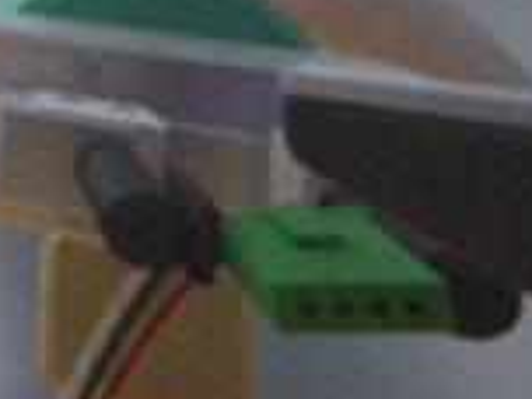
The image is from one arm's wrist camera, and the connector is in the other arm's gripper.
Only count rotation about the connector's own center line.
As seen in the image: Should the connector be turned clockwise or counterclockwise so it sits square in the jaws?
Clockwise
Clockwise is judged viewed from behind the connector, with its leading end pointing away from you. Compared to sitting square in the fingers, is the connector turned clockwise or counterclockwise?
Clockwise
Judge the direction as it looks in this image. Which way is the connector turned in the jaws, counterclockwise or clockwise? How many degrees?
14° counterclockwise
